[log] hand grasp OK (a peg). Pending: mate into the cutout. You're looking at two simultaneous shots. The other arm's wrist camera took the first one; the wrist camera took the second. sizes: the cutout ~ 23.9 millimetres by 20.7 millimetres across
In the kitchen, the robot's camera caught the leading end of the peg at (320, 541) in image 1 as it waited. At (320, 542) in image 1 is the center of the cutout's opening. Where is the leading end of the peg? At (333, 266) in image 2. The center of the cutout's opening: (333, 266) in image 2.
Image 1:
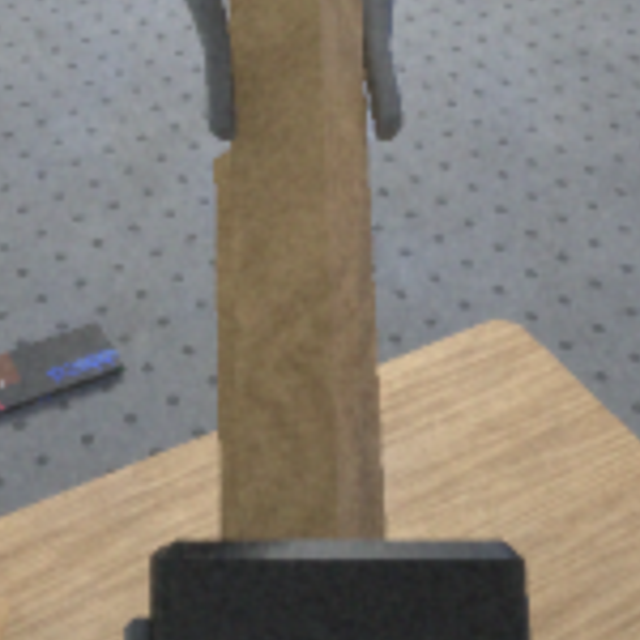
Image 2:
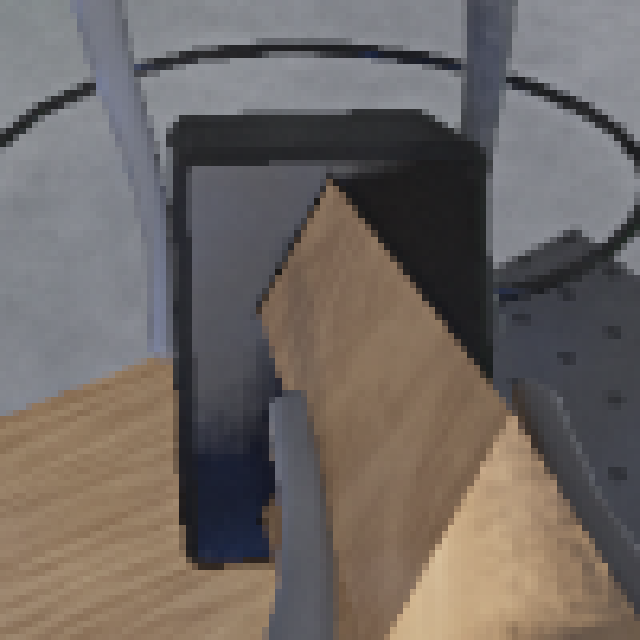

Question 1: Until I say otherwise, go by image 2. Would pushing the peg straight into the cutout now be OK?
Yes. It's lined up and straight, so guide it straight in.
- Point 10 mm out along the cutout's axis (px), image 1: (318, 474)
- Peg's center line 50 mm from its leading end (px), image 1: (309, 215)
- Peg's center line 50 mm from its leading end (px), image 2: (389, 362)
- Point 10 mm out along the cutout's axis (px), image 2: (342, 281)
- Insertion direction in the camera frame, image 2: [-0.03, -0.04, 1.00]
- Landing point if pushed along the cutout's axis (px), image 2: (333, 266)
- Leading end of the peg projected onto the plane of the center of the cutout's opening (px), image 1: (320, 542)
